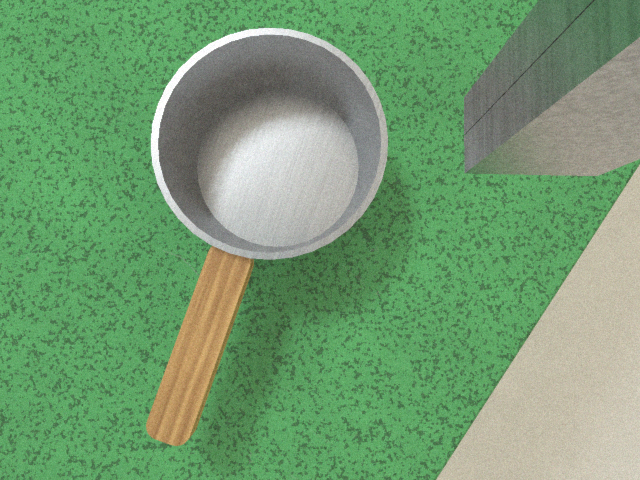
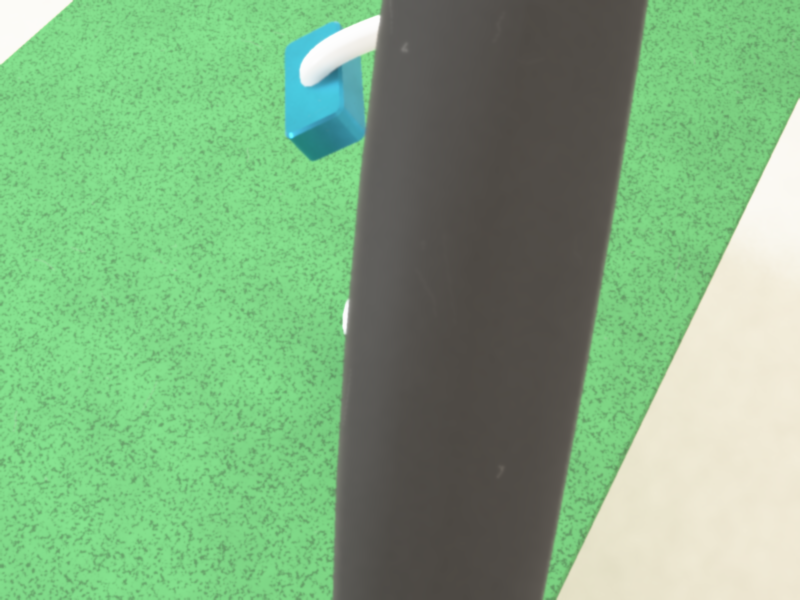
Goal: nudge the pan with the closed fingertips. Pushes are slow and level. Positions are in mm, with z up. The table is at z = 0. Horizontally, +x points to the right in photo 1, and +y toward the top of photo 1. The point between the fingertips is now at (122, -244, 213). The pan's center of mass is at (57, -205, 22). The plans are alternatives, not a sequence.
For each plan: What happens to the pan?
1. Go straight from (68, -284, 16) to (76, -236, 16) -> It slides, and turns counterclockwise by about 10° (seen from above).
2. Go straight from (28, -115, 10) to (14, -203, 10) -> It slides, and turns counterclockwise by about 35° (seen from above).
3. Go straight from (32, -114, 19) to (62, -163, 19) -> It slides, and turns clockwise by about 15° (seen from above).
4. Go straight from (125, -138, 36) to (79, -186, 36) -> It slides along with almost no turn.
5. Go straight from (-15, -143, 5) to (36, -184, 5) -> It slides along with almost no turn.
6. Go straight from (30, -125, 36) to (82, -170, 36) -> It slides, and turns clockwise by about 35° (seen from above).
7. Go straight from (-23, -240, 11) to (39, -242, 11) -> It slides, and turns counterclockwise by about 25° (seen from above).
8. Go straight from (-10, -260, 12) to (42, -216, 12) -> It slides along with almost no turn.
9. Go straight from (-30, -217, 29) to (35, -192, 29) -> It slides, and turns clockwise by about 20° (seen from above).
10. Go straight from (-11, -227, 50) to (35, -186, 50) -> It slides, and turns clockwise by about 30° (seen from above).
